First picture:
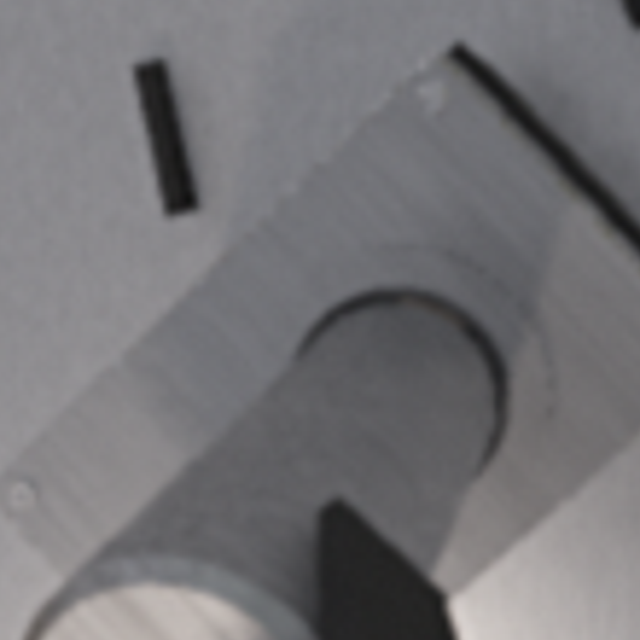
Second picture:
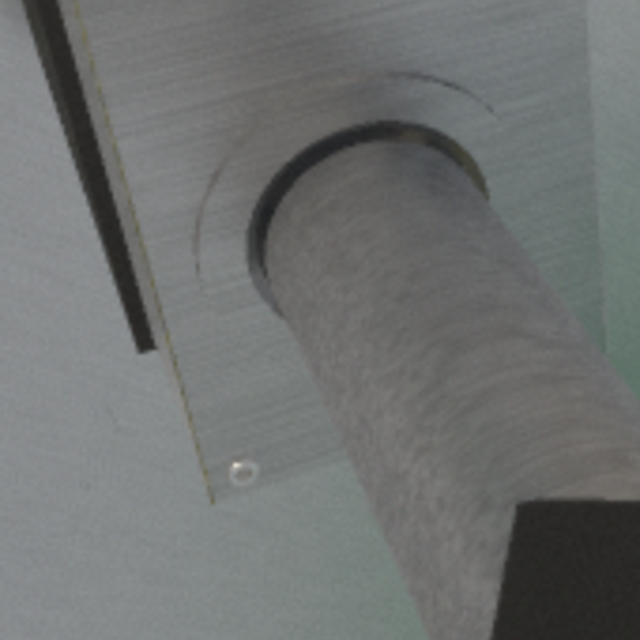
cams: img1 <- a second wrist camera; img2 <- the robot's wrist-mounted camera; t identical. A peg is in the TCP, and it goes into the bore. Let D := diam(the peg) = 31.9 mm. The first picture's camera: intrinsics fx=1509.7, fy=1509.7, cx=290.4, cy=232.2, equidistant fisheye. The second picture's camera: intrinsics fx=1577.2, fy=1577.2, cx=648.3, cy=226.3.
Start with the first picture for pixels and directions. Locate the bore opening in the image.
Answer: (398, 398)
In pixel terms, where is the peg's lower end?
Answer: (397, 400)
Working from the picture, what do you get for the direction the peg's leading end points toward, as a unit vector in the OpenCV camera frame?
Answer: [0.24, -0.15, 0.96]
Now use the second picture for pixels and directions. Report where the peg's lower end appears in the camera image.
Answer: (374, 237)
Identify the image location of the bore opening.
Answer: (371, 232)
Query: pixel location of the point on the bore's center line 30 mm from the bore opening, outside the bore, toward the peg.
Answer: (441, 351)
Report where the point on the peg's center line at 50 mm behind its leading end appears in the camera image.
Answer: (487, 426)
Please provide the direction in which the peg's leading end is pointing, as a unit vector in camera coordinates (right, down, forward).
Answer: [-0.40, -0.44, 0.80]
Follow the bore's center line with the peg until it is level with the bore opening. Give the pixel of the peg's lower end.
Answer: (371, 232)
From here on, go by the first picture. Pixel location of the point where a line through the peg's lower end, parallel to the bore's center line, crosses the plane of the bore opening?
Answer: (398, 398)
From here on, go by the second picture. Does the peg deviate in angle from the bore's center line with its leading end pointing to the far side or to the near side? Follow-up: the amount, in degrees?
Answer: far side, 6°
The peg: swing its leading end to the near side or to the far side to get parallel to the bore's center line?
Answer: near side
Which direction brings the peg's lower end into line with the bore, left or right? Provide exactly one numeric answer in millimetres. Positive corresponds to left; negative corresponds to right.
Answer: 0
